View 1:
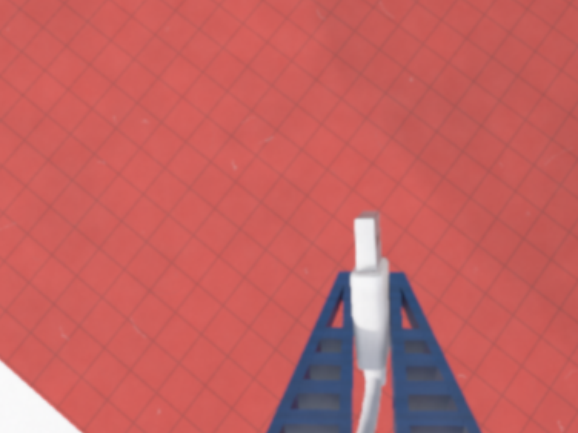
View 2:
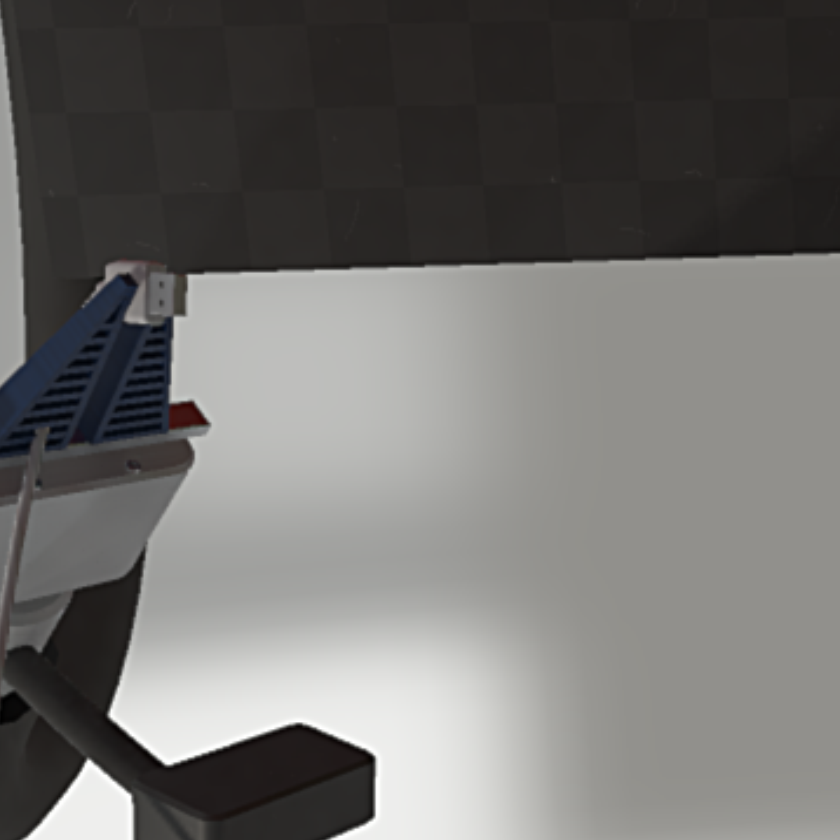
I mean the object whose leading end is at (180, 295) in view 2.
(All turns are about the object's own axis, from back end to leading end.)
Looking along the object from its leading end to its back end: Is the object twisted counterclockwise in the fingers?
no
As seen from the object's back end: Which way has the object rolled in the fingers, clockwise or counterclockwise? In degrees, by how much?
counterclockwise, 9°
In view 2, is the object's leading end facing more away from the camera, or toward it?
toward
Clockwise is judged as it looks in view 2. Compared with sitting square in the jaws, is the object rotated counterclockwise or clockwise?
clockwise
